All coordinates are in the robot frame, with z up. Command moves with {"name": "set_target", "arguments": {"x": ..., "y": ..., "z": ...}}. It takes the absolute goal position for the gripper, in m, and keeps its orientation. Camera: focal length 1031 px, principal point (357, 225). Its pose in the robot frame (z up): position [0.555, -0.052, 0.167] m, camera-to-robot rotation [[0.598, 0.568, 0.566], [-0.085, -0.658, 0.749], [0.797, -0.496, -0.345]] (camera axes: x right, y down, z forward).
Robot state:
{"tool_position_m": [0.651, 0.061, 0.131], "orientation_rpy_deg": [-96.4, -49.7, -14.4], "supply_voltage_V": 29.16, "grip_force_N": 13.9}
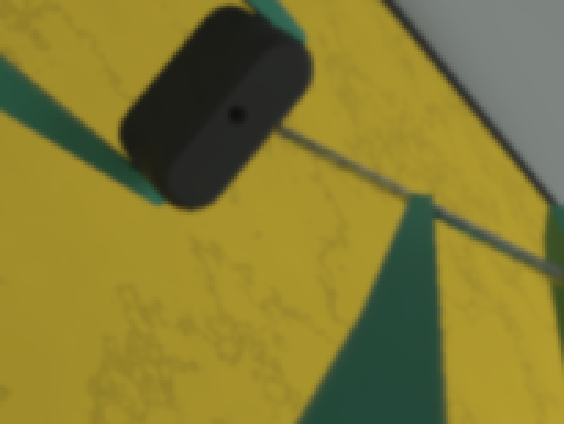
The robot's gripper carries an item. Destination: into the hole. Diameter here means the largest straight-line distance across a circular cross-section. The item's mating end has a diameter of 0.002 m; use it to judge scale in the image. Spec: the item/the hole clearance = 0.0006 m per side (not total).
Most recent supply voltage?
29.16 V

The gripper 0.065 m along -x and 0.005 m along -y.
{"name": "set_target", "arguments": {"x": 0.586, "y": 0.056, "z": 0.131}}
